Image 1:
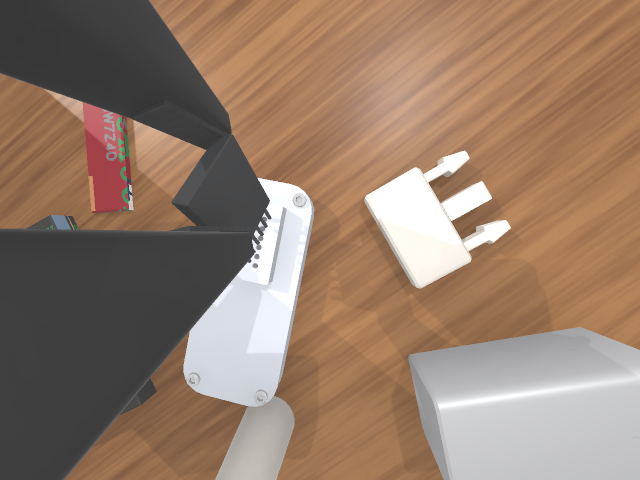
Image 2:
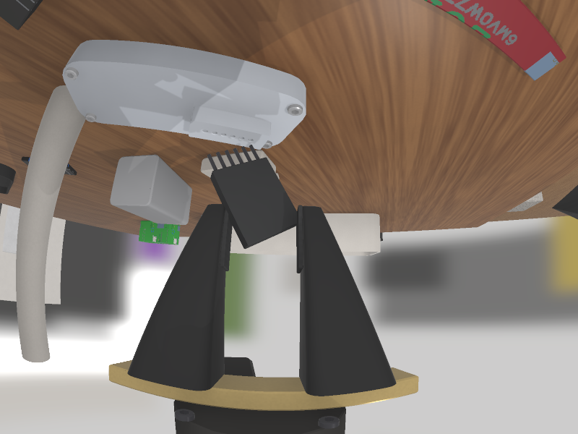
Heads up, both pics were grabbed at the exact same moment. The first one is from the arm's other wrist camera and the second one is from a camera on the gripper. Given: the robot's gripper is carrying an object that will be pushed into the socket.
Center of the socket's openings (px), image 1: (259, 242)
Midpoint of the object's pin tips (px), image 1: (260, 238)
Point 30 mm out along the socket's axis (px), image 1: (222, 246)
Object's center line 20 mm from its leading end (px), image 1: (233, 204)
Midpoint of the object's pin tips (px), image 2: (230, 150)
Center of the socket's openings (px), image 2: (228, 135)
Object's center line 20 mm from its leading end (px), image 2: (253, 195)
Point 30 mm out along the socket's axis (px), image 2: (218, 214)
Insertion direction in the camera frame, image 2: [0.03, -0.98, 0.20]
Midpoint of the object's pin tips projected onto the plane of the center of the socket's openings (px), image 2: (232, 138)
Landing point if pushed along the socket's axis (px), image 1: (264, 238)
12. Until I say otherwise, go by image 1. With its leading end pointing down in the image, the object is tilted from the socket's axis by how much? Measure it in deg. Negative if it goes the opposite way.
30.0
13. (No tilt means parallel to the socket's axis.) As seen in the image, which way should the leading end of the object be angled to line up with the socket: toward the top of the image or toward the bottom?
top
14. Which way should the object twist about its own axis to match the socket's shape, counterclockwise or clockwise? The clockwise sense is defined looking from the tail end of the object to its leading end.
Counterclockwise
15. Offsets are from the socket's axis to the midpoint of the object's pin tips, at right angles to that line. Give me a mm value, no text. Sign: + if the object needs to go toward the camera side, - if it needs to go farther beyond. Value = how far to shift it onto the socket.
-2
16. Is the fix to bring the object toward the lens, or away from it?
Away from the lens, 2 mm.
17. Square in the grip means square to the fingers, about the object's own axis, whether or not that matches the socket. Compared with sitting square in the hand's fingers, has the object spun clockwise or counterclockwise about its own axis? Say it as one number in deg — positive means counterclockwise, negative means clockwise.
-25.0
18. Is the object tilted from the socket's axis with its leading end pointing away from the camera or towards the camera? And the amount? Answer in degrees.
4.2° towards
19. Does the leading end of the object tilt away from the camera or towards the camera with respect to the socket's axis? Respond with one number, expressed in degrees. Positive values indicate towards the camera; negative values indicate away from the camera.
4.2
